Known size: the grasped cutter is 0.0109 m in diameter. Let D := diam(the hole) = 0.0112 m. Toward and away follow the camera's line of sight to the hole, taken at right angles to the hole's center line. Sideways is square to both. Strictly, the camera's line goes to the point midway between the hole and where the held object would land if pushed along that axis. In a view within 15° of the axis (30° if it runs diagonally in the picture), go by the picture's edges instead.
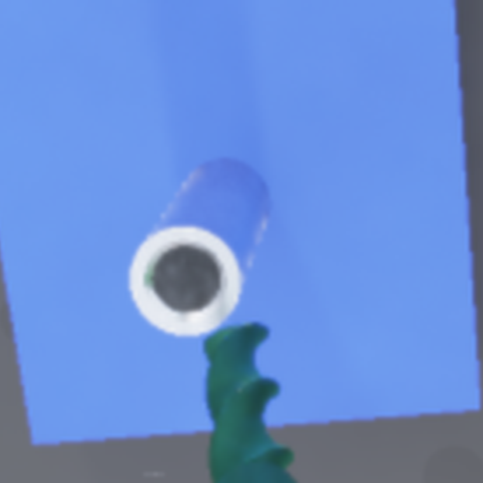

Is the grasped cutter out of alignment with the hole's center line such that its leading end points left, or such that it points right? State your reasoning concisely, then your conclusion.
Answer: Leading end at [236, 339]
50 mm back along its center line: [250, 451]
If it were straight, that would be at [197, 449]
The difference has a component of 49.6 px right
At about 7.8 px/mm, that's 49.6 / 7.8 = 6.4 mm
Its tail end leans asin(6.4 / 50) = 7° that way, so its leading end points left
So: Left

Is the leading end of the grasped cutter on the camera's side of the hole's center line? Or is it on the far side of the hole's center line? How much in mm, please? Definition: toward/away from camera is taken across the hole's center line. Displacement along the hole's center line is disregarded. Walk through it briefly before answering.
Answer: Leading end at [236, 339], hole at [185, 281]
Gap along the axis ≈ 6.7 mm
Pushed straight in, it lands at [240, 327]
Its miss has a component of 19.9 px away from the camera
Scale that way ≈ 6.06 px/mm
Offset = 19.9 / 6.06 = 3.3 mm
So: Far side, 3.3 mm
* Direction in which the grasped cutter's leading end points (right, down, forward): [0.00, -0.38, 0.92]
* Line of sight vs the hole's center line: 16°
